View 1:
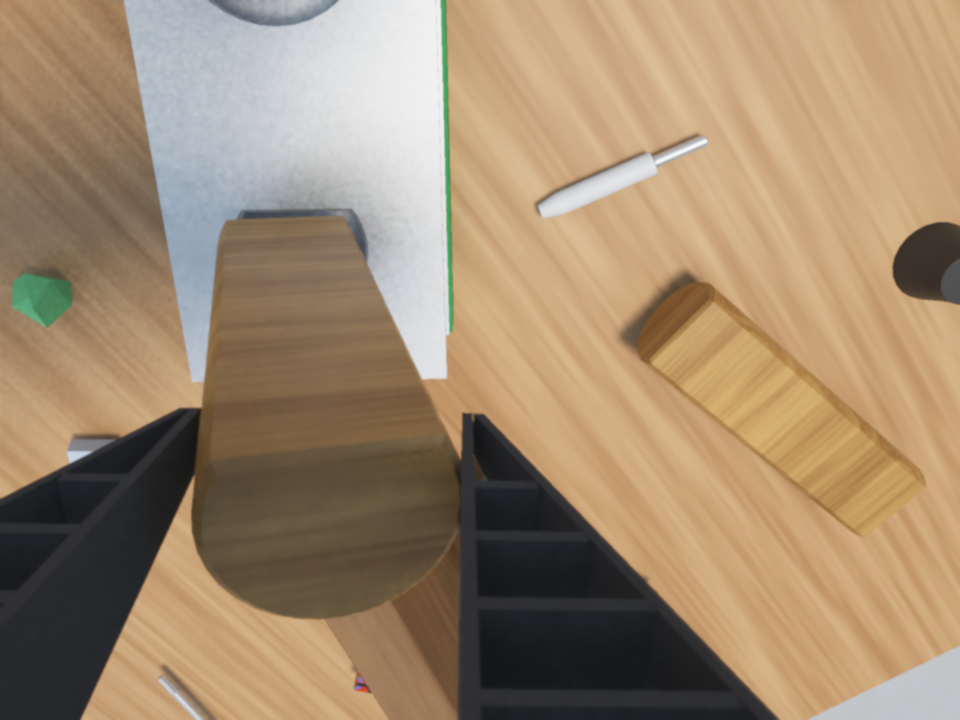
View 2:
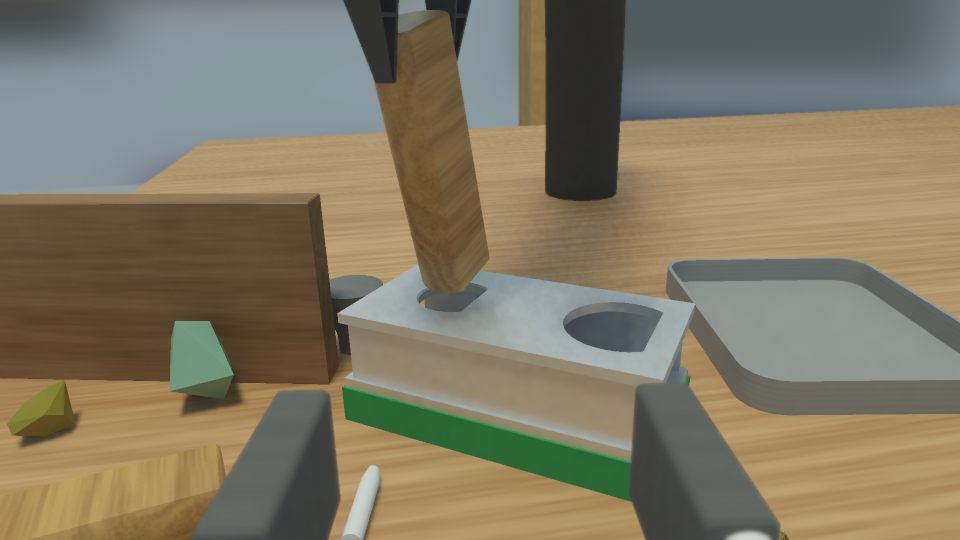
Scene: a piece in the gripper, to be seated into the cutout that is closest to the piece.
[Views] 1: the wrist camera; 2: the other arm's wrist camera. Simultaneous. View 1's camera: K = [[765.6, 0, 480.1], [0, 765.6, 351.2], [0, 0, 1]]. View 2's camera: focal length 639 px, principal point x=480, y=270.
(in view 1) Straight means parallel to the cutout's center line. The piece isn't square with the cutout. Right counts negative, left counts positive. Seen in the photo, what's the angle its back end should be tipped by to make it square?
15°
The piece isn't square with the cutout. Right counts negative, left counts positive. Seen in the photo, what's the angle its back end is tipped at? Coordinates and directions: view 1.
-15°
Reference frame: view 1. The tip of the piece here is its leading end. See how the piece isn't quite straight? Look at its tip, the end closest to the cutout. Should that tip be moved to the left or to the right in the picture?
Right
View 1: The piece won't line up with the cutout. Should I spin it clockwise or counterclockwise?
Spin it 2° counterclockwise.
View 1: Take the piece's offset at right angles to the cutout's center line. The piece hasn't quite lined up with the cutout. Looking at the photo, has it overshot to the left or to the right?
It has overshot to the left.
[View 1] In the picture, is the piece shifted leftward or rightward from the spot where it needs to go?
It's shifted leftward.
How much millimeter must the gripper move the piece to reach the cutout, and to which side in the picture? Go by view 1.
0.8 mm to the right
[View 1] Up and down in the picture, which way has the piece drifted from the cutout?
Up
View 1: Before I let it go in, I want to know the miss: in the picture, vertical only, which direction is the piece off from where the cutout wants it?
Up
